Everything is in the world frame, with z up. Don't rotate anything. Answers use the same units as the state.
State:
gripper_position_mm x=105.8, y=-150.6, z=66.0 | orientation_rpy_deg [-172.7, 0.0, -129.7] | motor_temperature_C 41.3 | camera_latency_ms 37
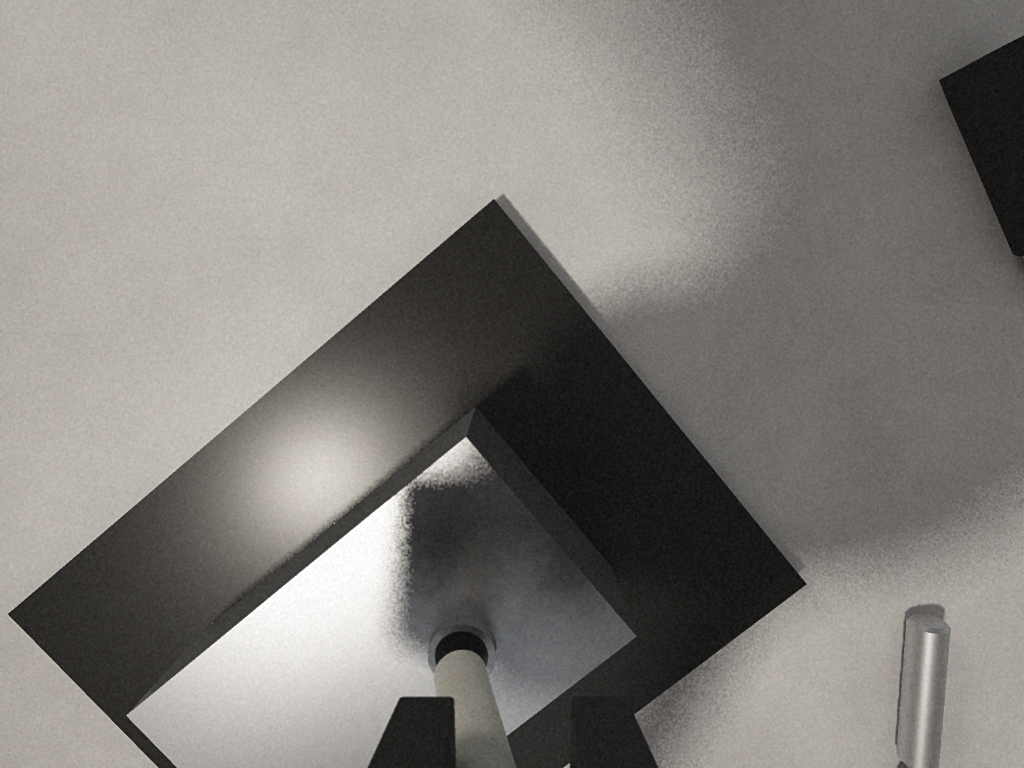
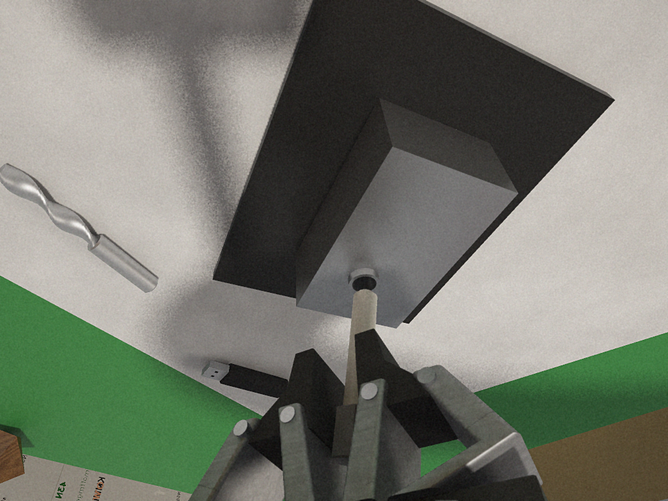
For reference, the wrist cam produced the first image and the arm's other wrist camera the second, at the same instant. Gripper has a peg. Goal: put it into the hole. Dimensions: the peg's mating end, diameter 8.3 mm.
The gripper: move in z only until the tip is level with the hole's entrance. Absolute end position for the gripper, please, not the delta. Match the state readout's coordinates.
x=105.8, y=-150.6, z=61.6

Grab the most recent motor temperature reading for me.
41.3 C

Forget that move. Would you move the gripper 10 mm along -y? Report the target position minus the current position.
x=0.0, y=-10.0, z=0.0
